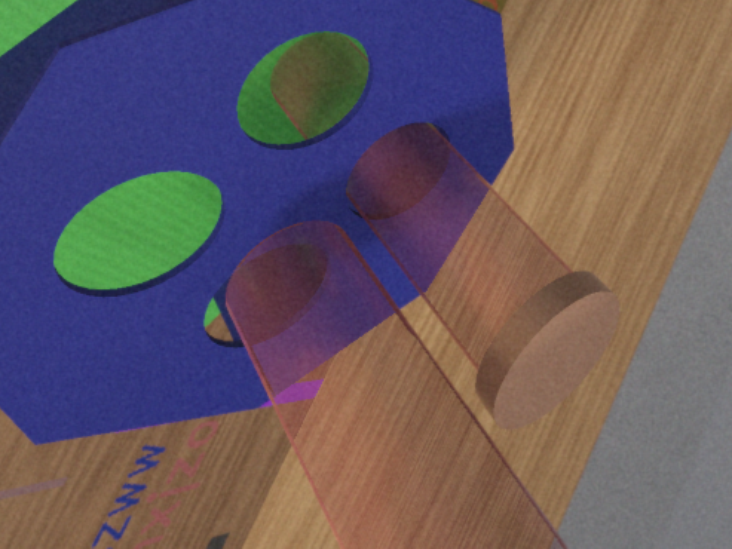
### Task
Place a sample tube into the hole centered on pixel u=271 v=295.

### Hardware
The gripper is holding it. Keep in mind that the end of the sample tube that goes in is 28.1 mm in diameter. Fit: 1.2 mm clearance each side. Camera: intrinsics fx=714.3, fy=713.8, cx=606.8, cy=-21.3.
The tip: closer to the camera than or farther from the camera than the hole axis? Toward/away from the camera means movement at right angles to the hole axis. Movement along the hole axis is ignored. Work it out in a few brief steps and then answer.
Tip at x=289, y=270, hole at x=271, y=295
Gap along the axis ≈ 9.9 mm
Pushed straight in, it lands at x=273, y=243
Its miss has a component of 42.8 px closer to the camera
Scale that way ≈ 2.65 px/mm
Offset = 42.8 / 2.65 = 16.2 mm
=> closer
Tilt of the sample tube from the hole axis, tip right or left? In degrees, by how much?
0°
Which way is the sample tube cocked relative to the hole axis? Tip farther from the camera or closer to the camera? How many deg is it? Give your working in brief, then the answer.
If it were straight, the sample tube would be seen about 50° from end-on
It's seen about 47° from end-on
Its back end leans 50 - 47 = 3° closer to the camera, so its tip points farther from the camera
=> farther, 3°
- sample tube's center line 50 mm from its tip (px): x=390, y=441
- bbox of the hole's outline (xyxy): [204, 243, 331, 347]
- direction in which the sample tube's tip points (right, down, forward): [-0.66, -0.37, 0.65]
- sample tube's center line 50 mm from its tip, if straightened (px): x=394, y=446
